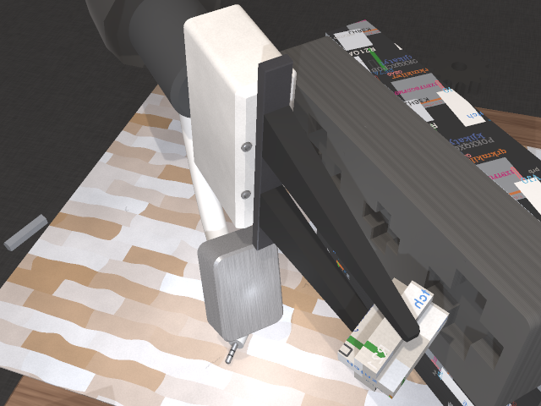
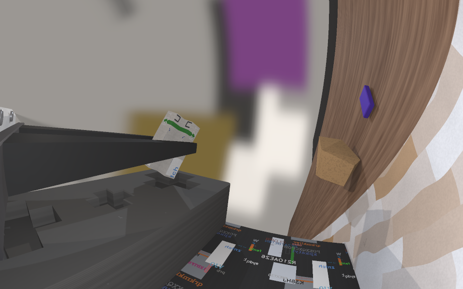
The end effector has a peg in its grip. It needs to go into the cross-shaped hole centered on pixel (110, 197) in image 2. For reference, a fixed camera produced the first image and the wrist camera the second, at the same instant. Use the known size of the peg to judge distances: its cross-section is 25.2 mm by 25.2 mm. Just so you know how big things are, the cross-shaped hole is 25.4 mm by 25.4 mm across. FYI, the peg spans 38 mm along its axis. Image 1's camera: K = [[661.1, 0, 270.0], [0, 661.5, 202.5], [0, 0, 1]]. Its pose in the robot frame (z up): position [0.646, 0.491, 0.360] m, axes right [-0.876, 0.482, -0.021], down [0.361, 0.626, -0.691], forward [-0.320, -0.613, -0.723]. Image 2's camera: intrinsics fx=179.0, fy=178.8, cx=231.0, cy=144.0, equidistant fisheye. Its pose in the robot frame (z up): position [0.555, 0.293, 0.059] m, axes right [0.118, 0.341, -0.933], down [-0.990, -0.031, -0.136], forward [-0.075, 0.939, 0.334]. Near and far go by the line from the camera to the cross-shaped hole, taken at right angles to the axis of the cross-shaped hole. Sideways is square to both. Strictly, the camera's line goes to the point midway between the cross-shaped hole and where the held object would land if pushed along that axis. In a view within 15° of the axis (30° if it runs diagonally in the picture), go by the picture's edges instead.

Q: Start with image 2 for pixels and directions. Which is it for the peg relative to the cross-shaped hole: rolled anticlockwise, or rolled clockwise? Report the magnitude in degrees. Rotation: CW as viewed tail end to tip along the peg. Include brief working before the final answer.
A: Across its tip, its midline runs from [144, 164] to [169, 173]
Matched to the cross-shaped hole, that would run from [146, 165] to [167, 172]
So it's rolled about 7° clockwise
Answer: 7° clockwise
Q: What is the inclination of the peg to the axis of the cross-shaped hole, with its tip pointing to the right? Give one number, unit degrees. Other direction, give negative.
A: -24
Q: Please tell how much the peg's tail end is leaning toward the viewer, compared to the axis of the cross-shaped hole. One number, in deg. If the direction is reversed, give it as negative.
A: -3
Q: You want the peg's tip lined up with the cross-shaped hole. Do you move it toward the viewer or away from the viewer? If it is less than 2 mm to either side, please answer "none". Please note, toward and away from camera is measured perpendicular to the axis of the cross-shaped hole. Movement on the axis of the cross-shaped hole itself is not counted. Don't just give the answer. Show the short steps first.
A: Image 2: tip at [157, 169], cross-shaped hole at [110, 197]
Image 1: tip at [420, 299], cross-shaped hole at [380, 227]
Let g be the gap along the axis, d the offset away from image 2's camera, and s the offset to the right in image 2
s ≈ 29.7 mm
In image 2 it looks 17.6 mm out along the axis: 0.92 g + 0.39 d - 0.06 s = 17.6
In image 1 it looks -2.2 mm out along the axis: 0.9 g - 0.44 d + 0.05 s = -2.2
Solving: g = 9.4 mm, d = 27.6 mm
Answer: Toward
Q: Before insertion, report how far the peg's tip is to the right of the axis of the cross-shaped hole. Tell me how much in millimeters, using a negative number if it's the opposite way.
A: 29.7
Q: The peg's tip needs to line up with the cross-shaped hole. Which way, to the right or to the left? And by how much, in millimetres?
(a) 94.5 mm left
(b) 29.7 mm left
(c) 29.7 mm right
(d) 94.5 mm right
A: b
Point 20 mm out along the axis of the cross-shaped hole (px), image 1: [342, 245]
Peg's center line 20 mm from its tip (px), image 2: [171, 143]
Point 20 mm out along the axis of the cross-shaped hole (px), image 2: [109, 160]
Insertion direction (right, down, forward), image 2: [-0.12, 0.99, 0.08]
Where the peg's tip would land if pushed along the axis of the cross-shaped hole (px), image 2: [157, 182]
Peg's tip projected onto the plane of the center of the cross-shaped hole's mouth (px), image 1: [439, 290]
